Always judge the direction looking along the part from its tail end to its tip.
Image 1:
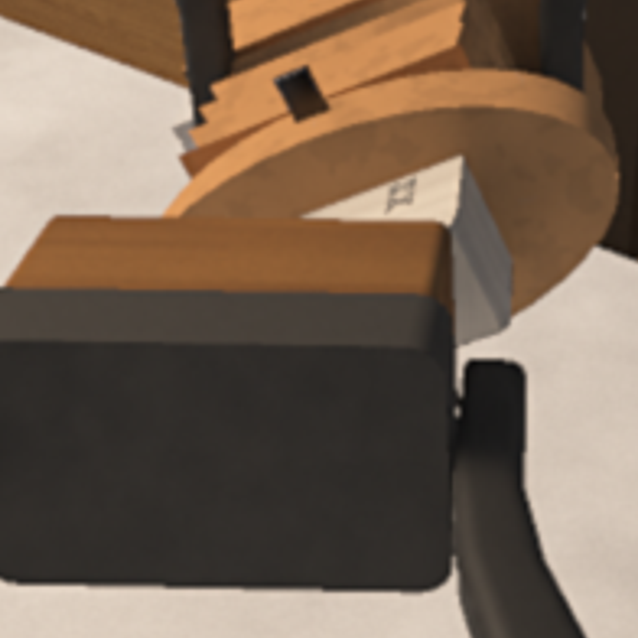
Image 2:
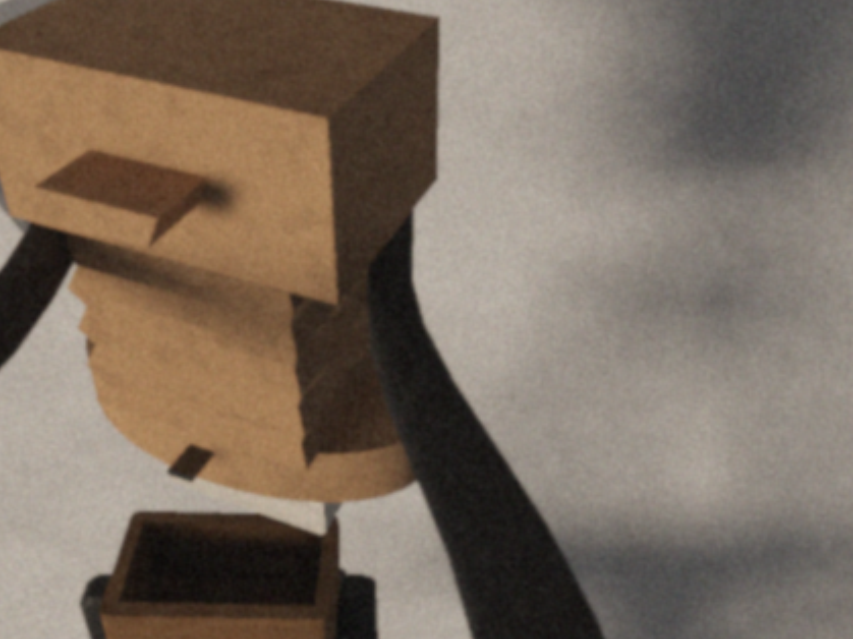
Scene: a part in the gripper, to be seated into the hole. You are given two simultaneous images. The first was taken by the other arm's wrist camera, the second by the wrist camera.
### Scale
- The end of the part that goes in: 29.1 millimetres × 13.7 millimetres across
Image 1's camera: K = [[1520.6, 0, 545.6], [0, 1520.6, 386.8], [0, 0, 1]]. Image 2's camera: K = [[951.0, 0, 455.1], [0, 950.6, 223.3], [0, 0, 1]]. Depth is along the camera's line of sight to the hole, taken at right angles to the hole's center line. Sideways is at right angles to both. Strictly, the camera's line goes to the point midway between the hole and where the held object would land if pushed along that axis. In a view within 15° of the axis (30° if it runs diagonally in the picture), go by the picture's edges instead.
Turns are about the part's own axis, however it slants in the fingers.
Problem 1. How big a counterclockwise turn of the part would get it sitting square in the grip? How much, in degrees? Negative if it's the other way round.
22
